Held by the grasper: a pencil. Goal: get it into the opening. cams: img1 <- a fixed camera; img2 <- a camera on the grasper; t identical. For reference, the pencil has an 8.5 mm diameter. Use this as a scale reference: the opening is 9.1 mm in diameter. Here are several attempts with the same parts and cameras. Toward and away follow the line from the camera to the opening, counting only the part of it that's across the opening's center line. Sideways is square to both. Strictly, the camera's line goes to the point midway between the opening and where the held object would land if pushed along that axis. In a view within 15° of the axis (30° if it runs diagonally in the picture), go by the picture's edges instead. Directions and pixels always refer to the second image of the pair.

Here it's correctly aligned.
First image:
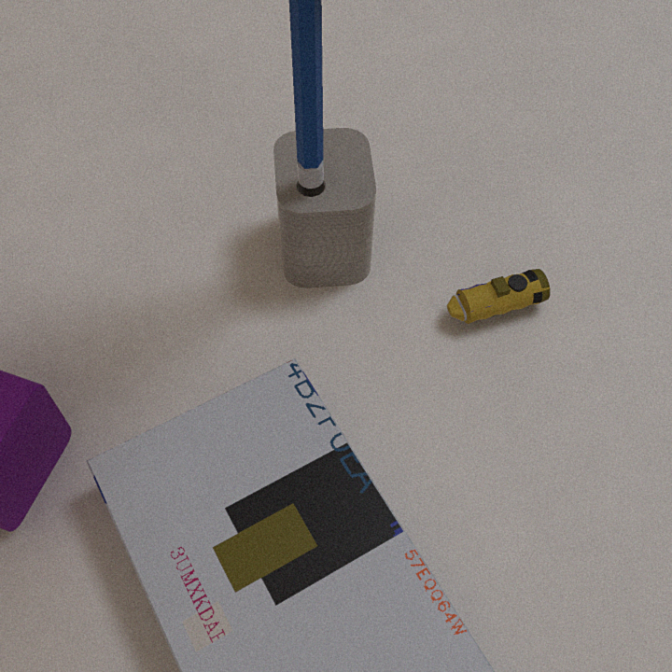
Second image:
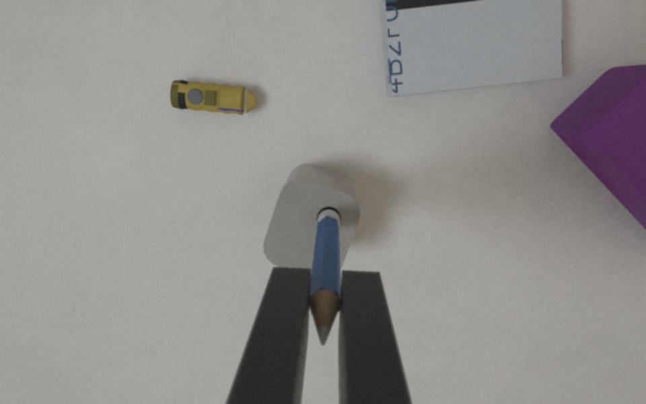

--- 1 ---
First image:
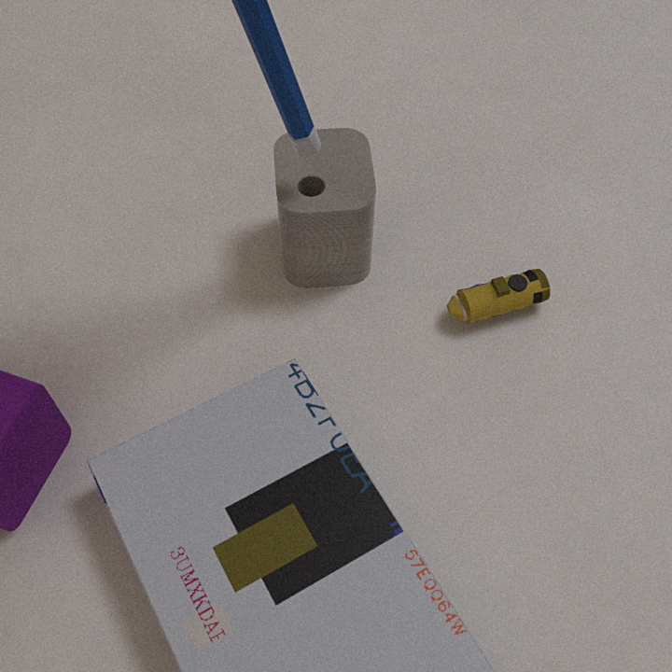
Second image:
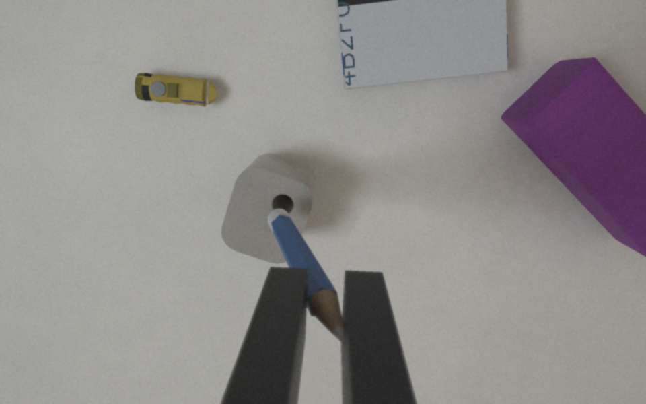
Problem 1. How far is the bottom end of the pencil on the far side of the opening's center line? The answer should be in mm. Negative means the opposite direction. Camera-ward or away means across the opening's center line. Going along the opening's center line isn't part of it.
+1.5
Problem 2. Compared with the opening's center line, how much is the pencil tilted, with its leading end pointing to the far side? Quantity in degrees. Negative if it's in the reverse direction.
+6

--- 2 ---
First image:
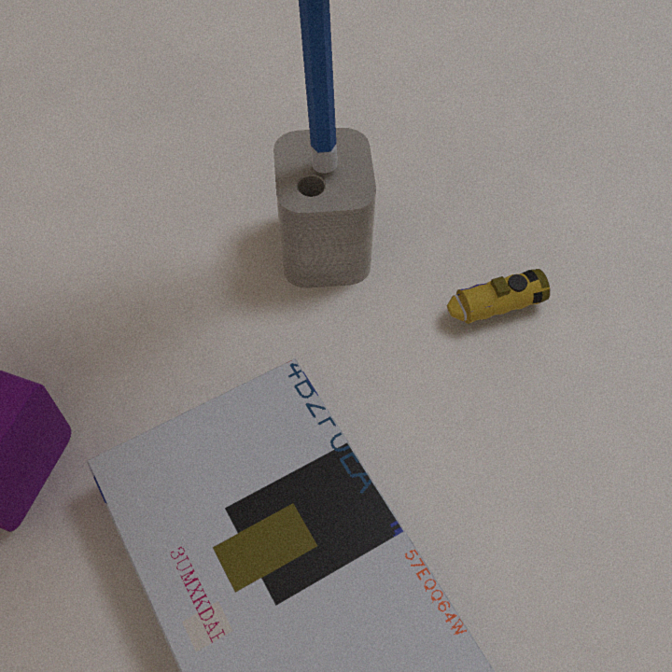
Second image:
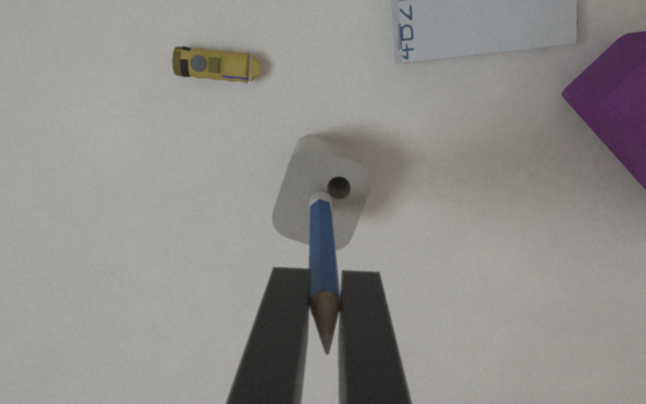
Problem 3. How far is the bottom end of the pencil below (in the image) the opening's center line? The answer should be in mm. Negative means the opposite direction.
+4.8
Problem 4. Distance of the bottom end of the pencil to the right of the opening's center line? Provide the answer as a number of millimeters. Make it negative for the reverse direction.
-7.1
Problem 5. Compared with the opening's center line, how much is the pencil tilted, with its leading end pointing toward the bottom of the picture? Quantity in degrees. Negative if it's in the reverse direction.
-3
